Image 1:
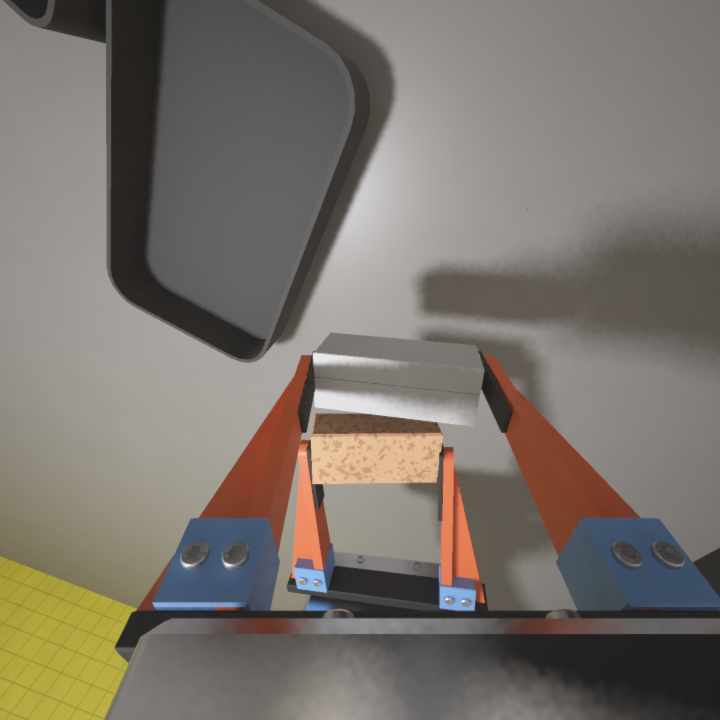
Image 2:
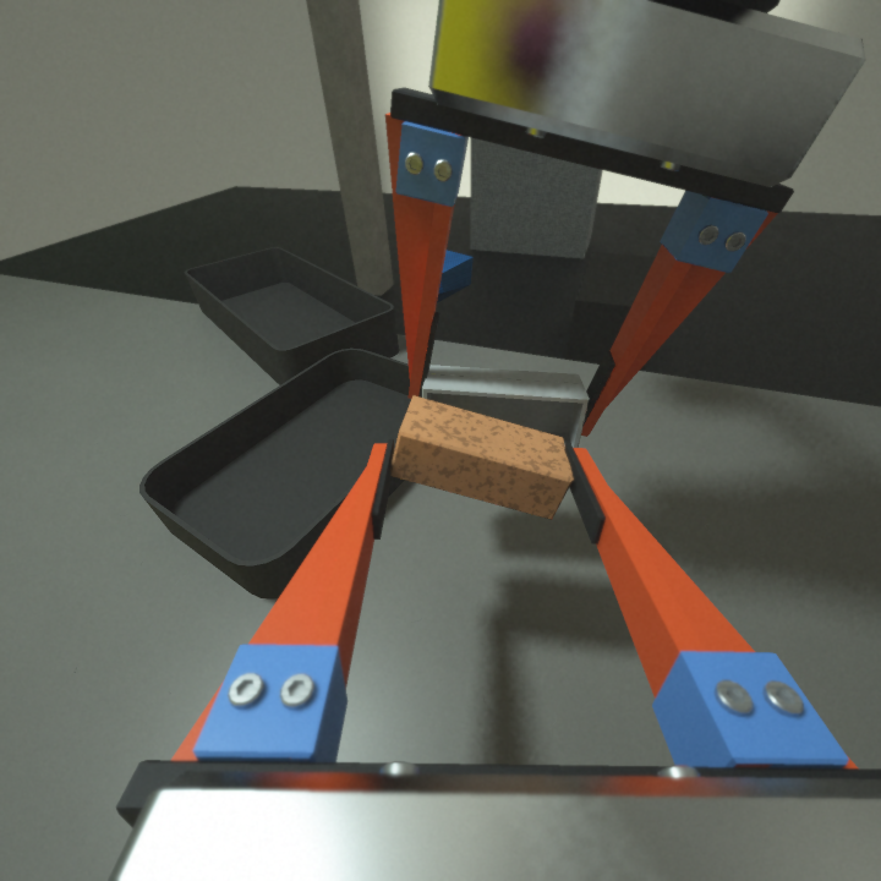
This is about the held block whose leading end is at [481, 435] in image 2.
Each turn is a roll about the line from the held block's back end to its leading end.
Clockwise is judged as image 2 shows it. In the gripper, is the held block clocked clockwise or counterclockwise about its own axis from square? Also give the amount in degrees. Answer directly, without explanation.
13.2 degrees clockwise

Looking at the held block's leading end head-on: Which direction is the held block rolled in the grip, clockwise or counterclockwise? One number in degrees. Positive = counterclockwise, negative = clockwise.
13.2

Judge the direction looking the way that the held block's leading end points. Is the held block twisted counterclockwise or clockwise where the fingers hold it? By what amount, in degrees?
13.2 degrees clockwise
